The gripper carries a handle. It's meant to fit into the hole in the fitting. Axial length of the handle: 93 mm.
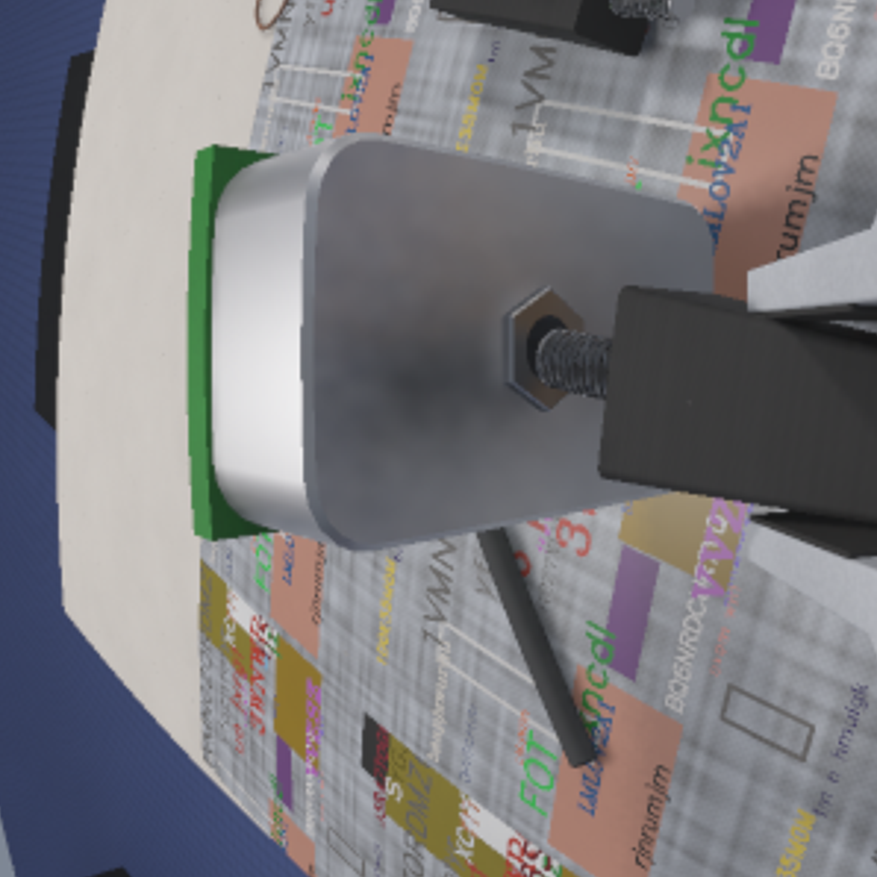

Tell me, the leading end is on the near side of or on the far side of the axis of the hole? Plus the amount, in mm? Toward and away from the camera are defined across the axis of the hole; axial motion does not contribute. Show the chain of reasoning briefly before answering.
Leading end at (554, 357), hole at (549, 349)
Gap along the axis ≈ 3.0 mm
Pushed straight in, it lands at (541, 357)
Its miss has a component of 8.6 px to the near side
Scale that way ≈ 4.17 px/mm
Offset = 8.6 / 4.17 = 2.1 mm
Final answer: Near side, 2.1 mm
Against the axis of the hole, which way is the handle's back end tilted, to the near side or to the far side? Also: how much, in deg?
Far side, 3°
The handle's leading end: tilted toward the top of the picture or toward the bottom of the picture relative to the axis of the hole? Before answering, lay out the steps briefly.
Leading end at (554, 357)
50 mm back along its center line: (835, 416)
If it were straight, that would be at (832, 358)
The difference has a component of 58.0 px toward the bottom of the picture
At about 7.45 px/mm, that's 58.0 / 7.45 = 7.8 mm
Its back end leans asin(7.8 / 50) = 9° that way, so its leading end points toward the top of the picture
Final answer: Up
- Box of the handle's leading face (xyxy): [534, 328, 573, 386]
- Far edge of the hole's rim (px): (572, 349)
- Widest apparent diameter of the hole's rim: 68 px
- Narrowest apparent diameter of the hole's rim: 46 px
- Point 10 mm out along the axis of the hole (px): (595, 349)
